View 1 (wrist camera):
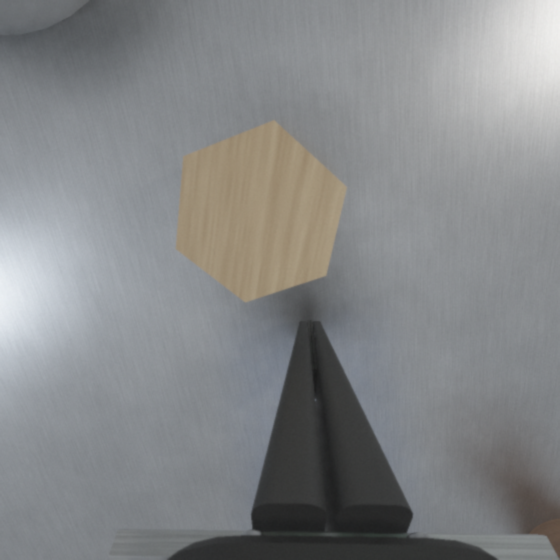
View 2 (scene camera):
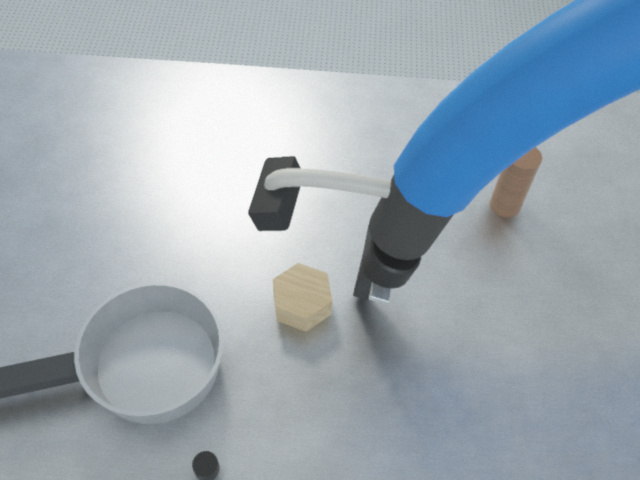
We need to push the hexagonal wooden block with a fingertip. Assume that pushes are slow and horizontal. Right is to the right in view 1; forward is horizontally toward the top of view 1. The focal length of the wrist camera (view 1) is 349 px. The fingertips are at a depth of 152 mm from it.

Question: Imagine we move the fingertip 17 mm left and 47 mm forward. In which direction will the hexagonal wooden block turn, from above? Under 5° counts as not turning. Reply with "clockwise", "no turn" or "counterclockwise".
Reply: no turn

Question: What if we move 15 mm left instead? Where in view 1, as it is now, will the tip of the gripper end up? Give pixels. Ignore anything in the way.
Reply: [275, 332]

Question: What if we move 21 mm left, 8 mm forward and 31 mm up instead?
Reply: [256, 352]
